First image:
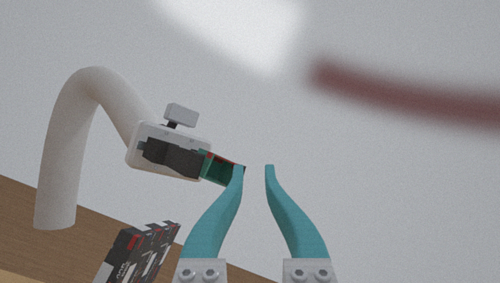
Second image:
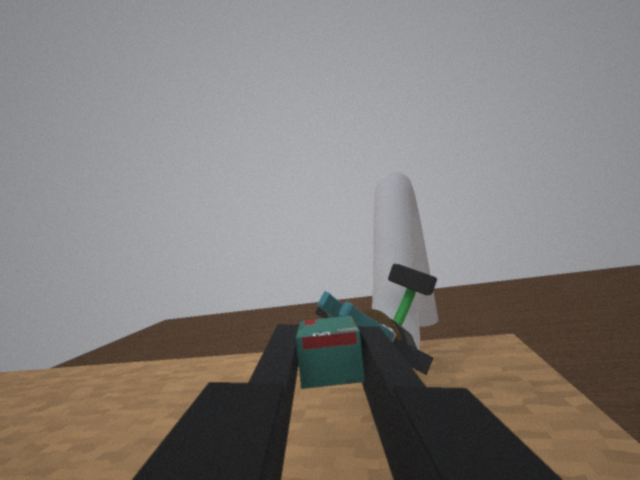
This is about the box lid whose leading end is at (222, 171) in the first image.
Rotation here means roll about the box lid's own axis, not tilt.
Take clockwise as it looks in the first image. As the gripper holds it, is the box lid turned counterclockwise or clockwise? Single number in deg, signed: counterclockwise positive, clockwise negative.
-7

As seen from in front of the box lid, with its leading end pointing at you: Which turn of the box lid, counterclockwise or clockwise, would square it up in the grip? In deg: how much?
7° counterclockwise
